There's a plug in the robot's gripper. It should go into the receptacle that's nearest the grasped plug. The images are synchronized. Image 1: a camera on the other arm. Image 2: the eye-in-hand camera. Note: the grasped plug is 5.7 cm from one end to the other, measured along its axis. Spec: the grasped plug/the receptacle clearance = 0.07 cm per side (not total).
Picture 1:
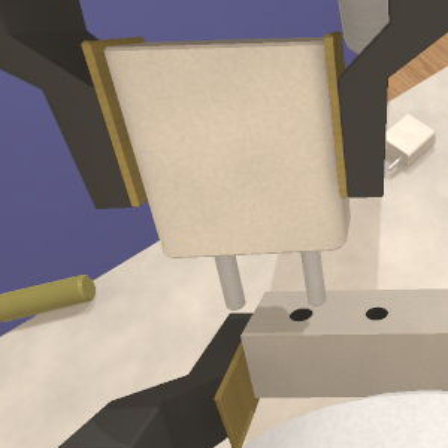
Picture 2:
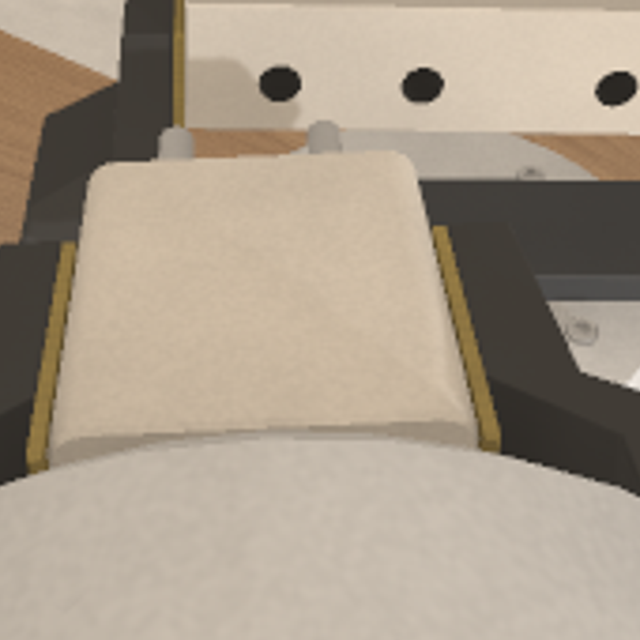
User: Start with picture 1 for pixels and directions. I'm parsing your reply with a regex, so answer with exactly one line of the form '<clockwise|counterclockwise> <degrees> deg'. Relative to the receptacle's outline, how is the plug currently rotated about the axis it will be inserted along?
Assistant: counterclockwise 4 deg
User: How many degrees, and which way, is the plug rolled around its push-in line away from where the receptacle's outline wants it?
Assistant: 4° counterclockwise.
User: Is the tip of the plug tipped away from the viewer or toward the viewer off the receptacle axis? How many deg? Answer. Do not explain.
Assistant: 0°
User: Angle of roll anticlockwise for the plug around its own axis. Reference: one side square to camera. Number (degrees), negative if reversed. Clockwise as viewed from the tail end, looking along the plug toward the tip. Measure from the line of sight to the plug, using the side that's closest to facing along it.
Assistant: -17
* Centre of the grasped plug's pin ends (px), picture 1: (277, 304)
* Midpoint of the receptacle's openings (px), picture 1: (339, 314)
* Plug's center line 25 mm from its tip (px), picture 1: (258, 206)
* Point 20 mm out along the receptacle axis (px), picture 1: (330, 242)
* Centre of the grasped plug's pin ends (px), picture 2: (249, 135)
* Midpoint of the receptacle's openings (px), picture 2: (351, 84)
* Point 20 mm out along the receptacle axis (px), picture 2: (368, 174)
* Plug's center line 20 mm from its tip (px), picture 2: (254, 233)
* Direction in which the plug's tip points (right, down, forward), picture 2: [-0.03, -0.53, 0.85]
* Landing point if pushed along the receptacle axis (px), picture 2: (248, 109)
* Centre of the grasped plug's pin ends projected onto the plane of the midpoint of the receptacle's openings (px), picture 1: (280, 324)
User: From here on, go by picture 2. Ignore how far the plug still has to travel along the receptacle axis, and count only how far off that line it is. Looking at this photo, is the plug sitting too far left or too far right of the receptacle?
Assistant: It's sitting too far left.
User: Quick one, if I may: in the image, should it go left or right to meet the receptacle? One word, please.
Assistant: right
